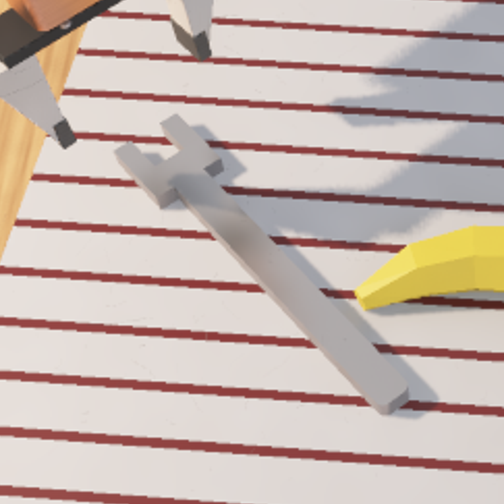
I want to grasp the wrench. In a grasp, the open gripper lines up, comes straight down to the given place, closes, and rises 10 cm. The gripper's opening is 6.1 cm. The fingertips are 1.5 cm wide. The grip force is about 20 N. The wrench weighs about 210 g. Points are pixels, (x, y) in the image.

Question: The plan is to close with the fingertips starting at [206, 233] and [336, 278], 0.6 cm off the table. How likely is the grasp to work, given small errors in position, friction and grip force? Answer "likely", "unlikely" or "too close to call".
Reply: unlikely
